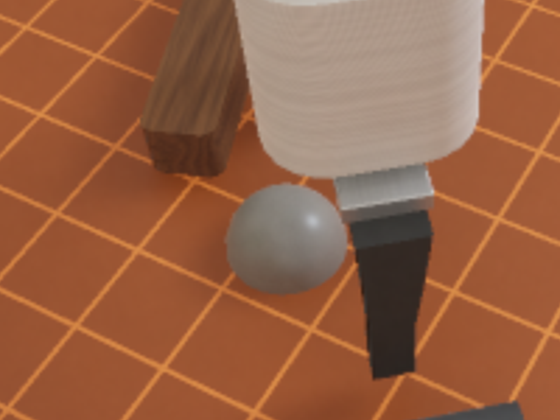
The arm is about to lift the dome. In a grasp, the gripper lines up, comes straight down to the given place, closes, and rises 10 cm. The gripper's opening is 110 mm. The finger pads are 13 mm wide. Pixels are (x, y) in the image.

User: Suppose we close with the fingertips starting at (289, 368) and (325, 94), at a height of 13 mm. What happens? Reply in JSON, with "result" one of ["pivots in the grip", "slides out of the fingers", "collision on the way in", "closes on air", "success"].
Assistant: {"result": "slides out of the fingers"}
